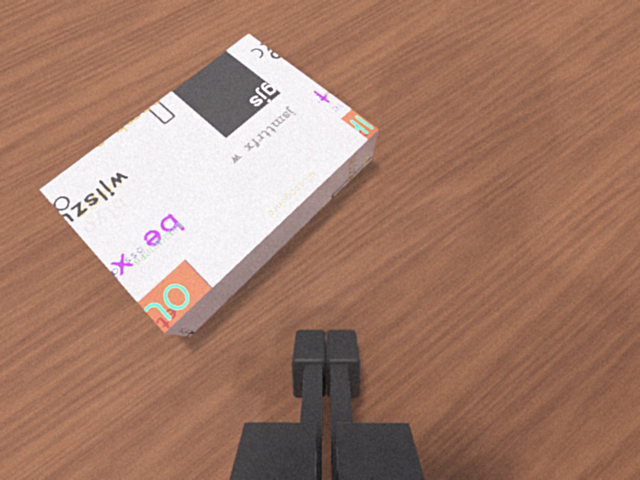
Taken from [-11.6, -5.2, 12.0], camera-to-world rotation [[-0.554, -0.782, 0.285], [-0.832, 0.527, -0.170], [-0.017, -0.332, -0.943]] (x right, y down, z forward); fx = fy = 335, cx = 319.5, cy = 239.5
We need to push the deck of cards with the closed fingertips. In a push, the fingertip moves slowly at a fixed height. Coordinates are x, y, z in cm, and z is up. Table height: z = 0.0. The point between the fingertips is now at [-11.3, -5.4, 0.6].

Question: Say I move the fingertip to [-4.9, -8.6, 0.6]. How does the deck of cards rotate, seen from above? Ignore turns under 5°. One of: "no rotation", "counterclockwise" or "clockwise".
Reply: counterclockwise

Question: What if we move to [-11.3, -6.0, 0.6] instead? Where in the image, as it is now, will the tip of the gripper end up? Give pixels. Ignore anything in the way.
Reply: [341, 336]

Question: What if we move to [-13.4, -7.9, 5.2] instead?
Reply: [498, 358]
